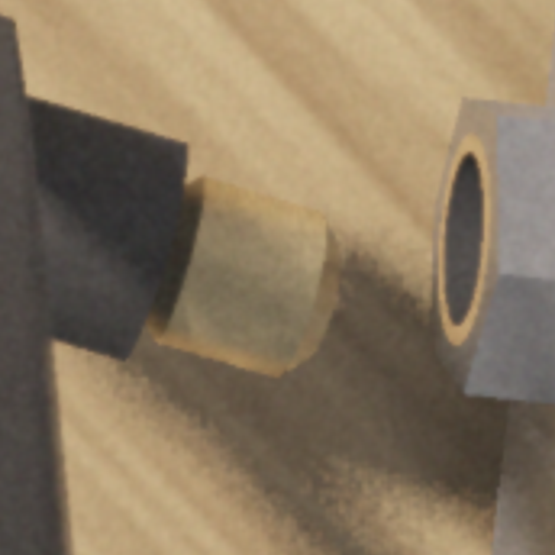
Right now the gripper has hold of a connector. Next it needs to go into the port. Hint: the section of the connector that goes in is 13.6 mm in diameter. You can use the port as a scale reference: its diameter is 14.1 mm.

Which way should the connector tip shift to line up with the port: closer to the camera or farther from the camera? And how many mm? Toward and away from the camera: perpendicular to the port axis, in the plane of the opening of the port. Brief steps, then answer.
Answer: Tip at [321, 300], port at [462, 238]
Gap along the axis ≈ 11.1 mm
Pushed straight in, it lands at [458, 315]
Its miss has a component of 0.9 px closer to the camera
Scale that way ≈ 2.85 px/mm
Offset = 0.9 / 2.85 = 0.3 mm
So: 0.3 mm farther
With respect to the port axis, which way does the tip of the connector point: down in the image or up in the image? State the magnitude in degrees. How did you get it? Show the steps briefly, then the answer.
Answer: Tip at [321, 300]
20 mm back along its center line: [82, 228]
If it were straight, that would be at [73, 272]
The difference has a component of 45.0 px up in the image
At about 12.73 px/mm, that's 45.0 / 12.73 = 3.5 mm
Its tail end leans asin(3.5 / 20) = 10° that way, so its tip points down in the image
So: 10° down
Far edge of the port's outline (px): [444, 238]
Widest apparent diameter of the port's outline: 175 px
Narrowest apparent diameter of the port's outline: 40 px
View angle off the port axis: 77°
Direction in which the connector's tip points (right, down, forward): [0.95, 0.29, 0.06]
